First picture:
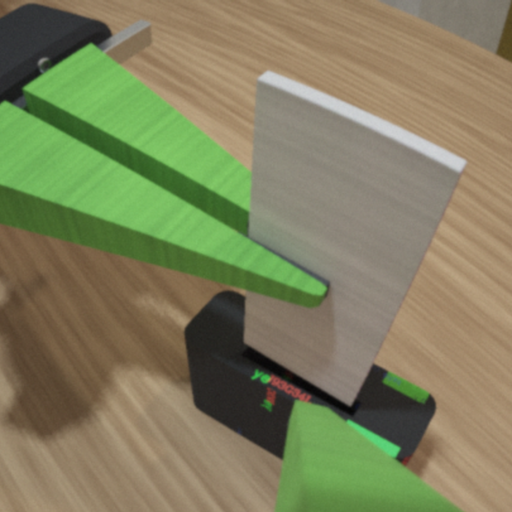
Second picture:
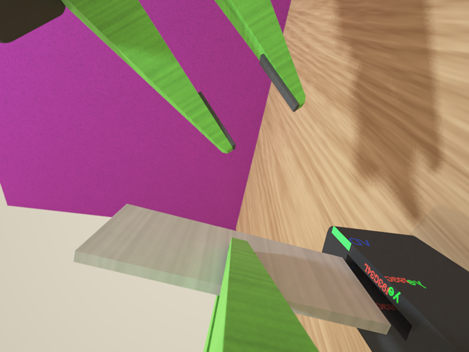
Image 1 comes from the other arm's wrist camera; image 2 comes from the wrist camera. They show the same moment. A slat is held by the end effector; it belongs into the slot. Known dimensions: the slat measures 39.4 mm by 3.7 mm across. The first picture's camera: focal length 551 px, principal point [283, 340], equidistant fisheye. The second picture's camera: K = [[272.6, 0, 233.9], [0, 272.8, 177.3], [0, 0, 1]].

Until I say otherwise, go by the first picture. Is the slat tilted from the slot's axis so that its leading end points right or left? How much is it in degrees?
2° left
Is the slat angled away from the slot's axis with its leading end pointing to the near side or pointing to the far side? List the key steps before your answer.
If it were straight, the slat would be seen about 34° from end-on
It's seen about 27° from end-on
Its rear end leans 34 - 27 = 7° to the near side, so its leading end points to the far side
Answer: Far side
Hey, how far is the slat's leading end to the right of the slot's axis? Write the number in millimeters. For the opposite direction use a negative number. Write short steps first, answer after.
Leading end at [299, 369], slot at [300, 378]
Gap along the axis ≈ 4.7 mm
Pushed straight in, it lands at [297, 377]
Its miss has a component of 2.4 px left
Scale that way ≈ 3.12 px/mm
Offset = 2.4 / 3.12 = 0.8 mm
Answer: -0.8
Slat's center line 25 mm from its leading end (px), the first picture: [308, 330]
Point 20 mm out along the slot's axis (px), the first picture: [306, 341]
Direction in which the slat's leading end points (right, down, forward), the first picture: [-0.08, 0.48, 0.87]
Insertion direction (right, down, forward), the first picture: [-0.06, 0.60, 0.80]
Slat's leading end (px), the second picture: [360, 289]
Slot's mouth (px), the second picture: [370, 289]
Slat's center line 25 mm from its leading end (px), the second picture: [298, 274]
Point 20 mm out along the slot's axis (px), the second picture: [322, 285]
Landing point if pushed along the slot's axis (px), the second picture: [372, 290]
